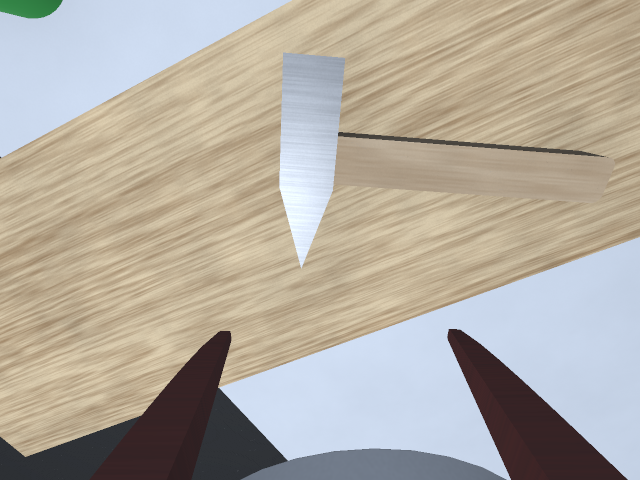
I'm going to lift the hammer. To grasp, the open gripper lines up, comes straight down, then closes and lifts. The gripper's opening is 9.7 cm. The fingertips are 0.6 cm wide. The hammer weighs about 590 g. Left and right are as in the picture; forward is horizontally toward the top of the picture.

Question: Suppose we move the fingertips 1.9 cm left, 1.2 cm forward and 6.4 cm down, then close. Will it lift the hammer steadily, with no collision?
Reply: No.

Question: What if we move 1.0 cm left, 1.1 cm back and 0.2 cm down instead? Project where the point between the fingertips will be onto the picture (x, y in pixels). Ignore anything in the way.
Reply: (317, 350)

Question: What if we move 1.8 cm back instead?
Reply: (338, 365)

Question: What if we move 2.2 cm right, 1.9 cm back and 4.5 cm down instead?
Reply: (371, 309)

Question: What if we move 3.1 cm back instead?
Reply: (338, 385)

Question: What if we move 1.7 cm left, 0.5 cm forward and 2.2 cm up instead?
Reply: (298, 361)

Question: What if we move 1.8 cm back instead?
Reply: (338, 365)

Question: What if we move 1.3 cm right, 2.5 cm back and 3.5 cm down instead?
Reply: (357, 328)

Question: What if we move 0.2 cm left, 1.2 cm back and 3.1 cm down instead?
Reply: (331, 315)
